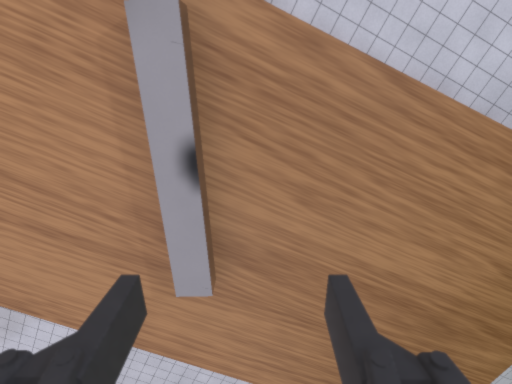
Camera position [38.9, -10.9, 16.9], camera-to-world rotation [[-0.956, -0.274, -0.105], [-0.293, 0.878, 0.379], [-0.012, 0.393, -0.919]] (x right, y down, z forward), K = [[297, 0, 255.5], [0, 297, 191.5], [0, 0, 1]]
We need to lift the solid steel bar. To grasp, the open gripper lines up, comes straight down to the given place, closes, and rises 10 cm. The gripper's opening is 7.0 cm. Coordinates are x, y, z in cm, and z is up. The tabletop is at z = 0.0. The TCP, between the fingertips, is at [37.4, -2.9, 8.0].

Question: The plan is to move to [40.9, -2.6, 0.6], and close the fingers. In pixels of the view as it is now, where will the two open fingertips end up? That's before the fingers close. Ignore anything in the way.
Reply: [129, 197] and [245, 197]

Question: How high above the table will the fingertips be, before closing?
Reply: 0.6 cm

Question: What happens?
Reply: It's held firmly, and lifts cleanly.
